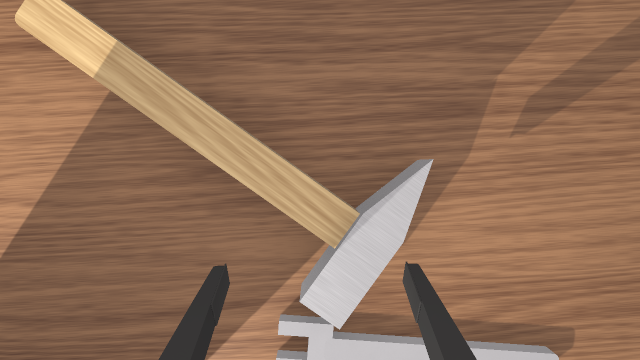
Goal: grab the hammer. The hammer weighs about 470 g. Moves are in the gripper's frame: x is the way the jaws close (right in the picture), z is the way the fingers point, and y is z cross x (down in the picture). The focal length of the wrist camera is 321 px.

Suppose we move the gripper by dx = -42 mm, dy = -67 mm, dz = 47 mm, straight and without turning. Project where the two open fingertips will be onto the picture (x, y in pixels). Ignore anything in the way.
[147, 105] and [312, 104]

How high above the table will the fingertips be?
28 mm

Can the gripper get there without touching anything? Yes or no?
Yes
